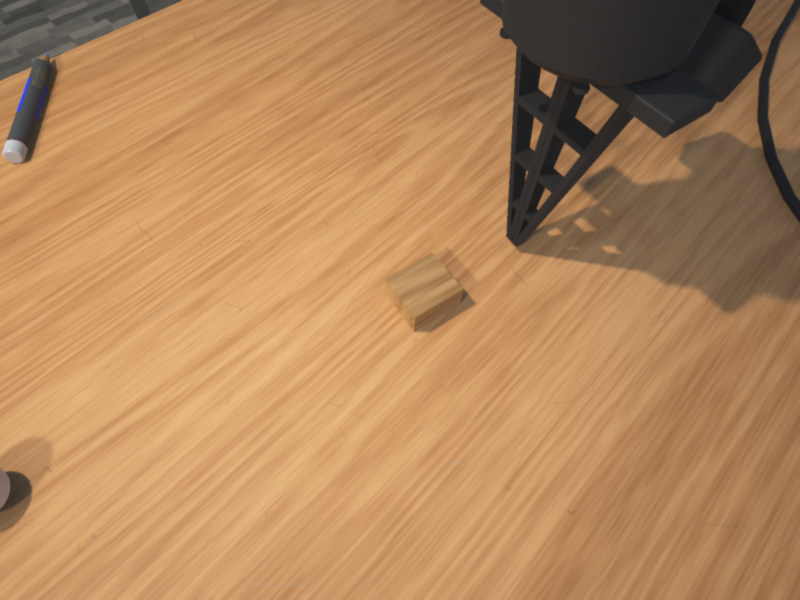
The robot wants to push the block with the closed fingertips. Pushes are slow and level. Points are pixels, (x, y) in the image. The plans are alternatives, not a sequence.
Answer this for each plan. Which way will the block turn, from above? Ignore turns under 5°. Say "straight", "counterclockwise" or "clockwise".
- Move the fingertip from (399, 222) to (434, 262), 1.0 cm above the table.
clockwise
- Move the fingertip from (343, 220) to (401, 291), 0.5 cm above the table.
counterclockwise
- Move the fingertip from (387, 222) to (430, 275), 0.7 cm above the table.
clockwise
